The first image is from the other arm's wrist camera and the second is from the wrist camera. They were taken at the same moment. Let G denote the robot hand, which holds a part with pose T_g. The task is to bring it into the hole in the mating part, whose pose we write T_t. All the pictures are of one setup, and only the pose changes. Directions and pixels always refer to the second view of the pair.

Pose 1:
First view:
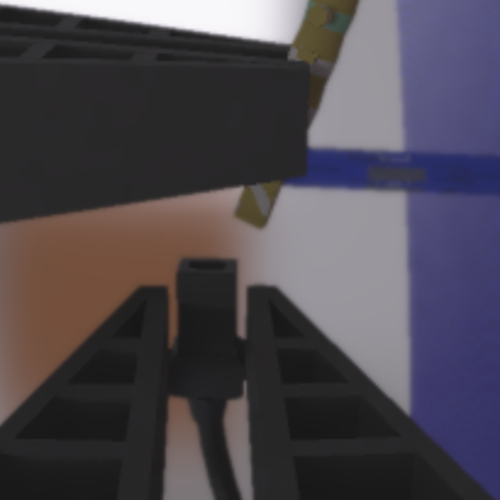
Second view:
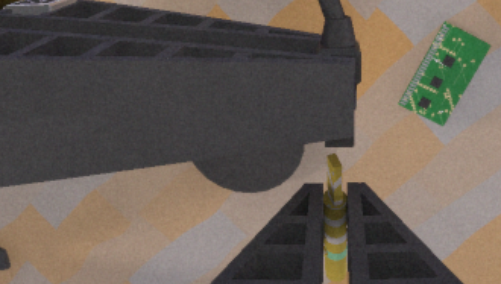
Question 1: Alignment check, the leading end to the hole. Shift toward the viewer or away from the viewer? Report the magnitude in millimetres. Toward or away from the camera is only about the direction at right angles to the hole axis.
Toward, 6.9 mm
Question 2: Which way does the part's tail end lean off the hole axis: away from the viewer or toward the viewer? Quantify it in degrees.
Away, 19°
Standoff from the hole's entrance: 8.4 mm

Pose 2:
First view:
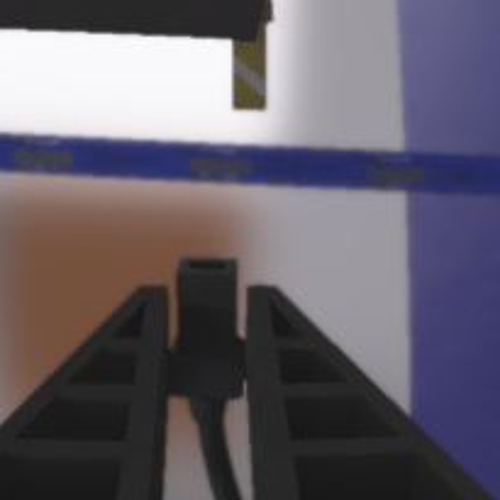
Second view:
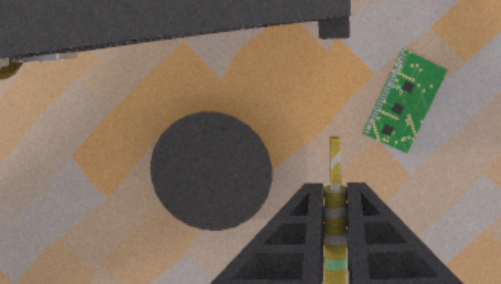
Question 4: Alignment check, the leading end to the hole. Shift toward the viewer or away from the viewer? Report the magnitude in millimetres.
Toward, 6.6 mm
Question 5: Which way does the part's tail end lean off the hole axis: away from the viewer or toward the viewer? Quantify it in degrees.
0°
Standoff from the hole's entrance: 26.9 mm

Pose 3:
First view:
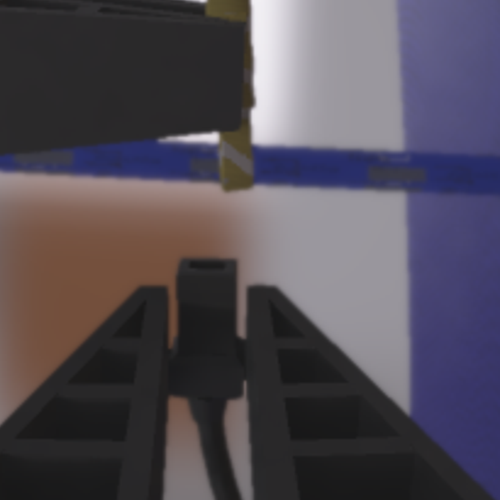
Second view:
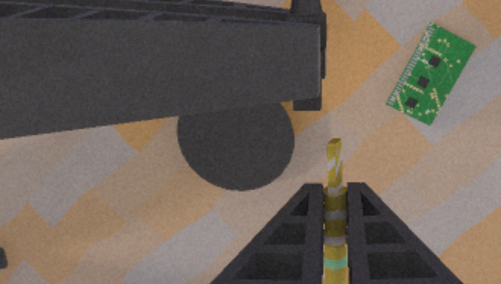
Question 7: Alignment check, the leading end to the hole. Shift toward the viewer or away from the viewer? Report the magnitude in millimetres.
Toward, 4.4 mm
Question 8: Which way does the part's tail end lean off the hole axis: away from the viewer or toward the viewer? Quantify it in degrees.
Toward, 3°
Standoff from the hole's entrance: 11.2 mm

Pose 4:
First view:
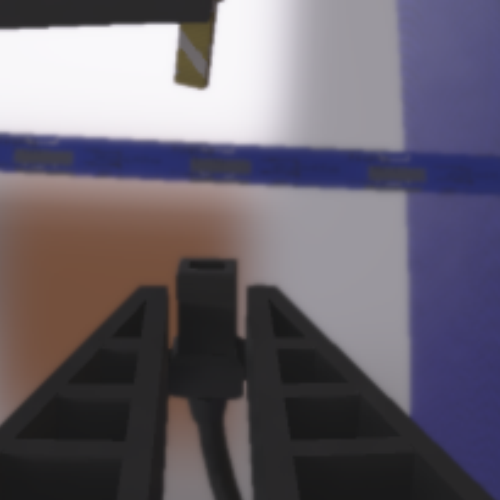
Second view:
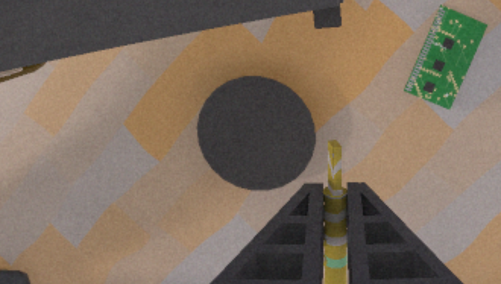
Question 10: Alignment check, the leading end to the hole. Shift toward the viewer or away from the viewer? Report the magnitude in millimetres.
Away, 2.3 mm
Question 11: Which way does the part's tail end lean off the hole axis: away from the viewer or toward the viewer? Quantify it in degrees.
Away, 7°
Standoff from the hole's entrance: 31.0 mm

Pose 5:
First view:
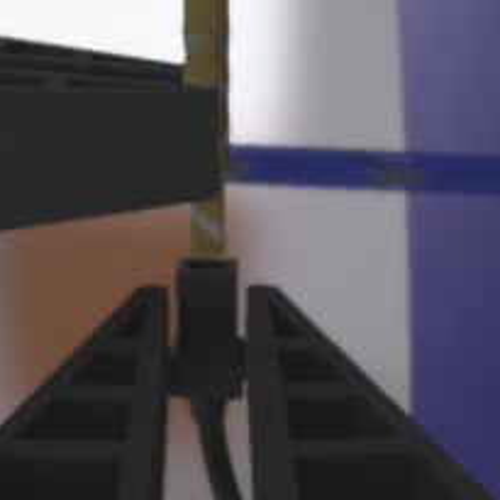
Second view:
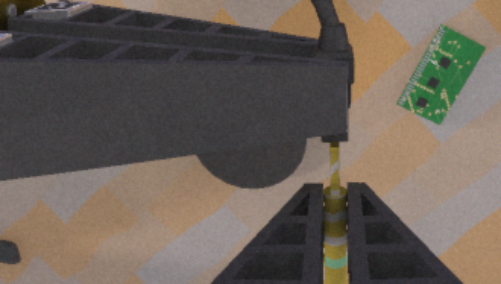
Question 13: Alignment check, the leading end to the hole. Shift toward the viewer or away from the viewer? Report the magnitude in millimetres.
0.0 mm
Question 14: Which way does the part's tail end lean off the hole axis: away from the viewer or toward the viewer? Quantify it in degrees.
0°
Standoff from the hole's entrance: 2.2 mm

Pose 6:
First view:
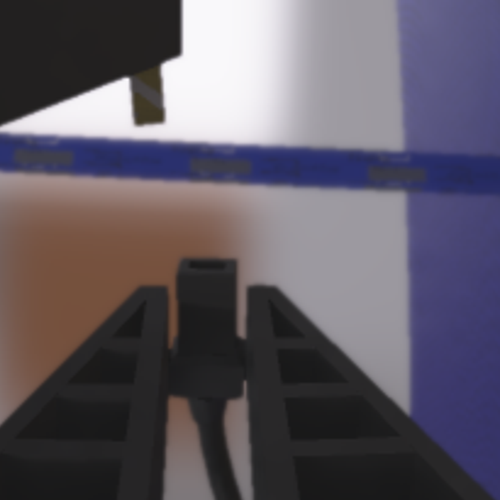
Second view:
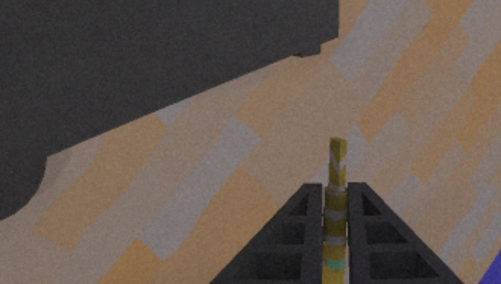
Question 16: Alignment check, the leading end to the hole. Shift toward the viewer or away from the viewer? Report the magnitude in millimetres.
Away, 3.7 mm
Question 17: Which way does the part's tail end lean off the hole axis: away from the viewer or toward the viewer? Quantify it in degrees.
Toward, 6°
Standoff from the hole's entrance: 23.0 mm
